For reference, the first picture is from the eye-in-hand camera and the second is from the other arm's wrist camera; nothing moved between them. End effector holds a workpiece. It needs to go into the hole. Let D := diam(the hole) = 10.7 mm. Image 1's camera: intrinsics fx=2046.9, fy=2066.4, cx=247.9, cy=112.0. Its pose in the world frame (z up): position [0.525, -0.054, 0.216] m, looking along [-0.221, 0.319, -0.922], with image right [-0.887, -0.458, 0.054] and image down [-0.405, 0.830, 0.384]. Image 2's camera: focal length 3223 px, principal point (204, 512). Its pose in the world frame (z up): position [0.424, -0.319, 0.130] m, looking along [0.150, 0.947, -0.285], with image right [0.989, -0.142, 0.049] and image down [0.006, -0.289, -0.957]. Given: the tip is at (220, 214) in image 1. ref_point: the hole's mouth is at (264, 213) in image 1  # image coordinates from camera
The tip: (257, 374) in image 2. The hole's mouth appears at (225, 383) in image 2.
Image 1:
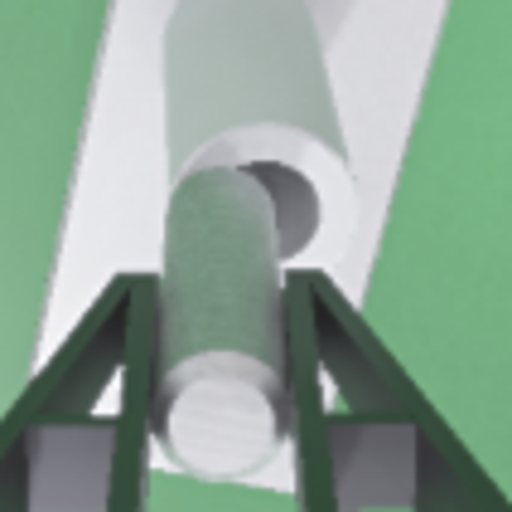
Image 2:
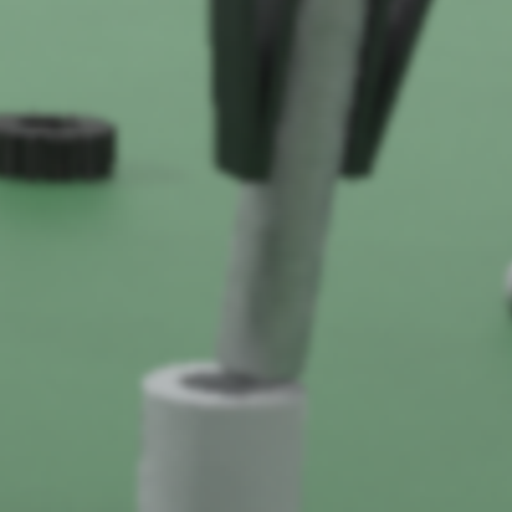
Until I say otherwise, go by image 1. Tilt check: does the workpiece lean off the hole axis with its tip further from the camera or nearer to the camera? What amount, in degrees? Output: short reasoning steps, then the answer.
Tip at (220, 214)
30 mm back along its center line: (220, 341)
If it were straight, that would be at (235, 380)
The difference has a component of 39.0 px nearer to the camera
At about 11.29 px/mm, that's 39.0 / 11.29 = 3.5 mm
Its tail end leans asin(3.5 / 30) = 7° that way, so its tip points further from the camera
Answer: further, 7°
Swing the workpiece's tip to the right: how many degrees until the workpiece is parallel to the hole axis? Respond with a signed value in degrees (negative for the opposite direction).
-2
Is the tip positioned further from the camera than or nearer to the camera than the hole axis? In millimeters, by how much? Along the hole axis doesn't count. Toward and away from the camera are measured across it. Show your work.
Image 1: tip at (220, 214), hole at (264, 213)
Image 2: tip at (257, 374), hole at (225, 383)
Let g be the gap along the axis, d the offset away from image 1's camera, and s the offset to the right in image 1
s ≈ -4.0 mm
In image 1 it looks -0.4 mm out along the axis: 0.43 g + 0.9 d + 0.02 s = -0.4
In image 2 it looks 1.1 mm out along the axis: 0.97 g + 0.18 d - 0.17 s = 1.1
Solving: g = 0.5 mm, d = -0.6 mm
Answer: nearer, 0.6 mm
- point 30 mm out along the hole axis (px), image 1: (287, 378)
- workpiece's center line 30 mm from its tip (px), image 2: (300, 105)
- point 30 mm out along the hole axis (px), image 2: (240, 106)
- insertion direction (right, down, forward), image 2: [-0.05, 0.96, 0.29]
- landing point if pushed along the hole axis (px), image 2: (257, 379)
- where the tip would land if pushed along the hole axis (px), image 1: (219, 212)
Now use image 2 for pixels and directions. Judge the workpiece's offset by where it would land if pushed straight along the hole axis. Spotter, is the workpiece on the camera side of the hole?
No
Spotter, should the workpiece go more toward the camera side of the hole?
Yes
